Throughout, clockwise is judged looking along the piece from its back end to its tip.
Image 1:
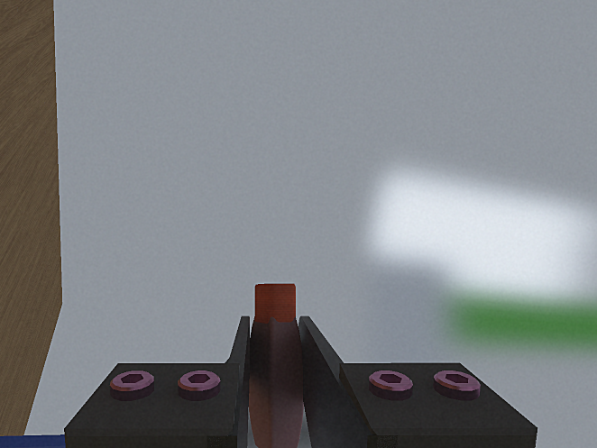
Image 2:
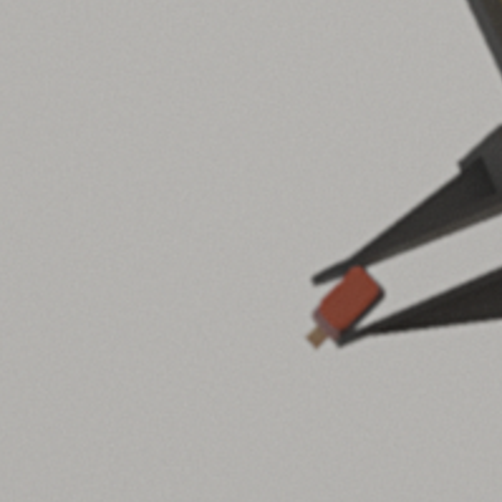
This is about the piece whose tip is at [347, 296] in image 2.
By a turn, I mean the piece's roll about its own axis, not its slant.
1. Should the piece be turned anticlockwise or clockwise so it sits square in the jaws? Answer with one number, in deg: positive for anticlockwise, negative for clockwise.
21
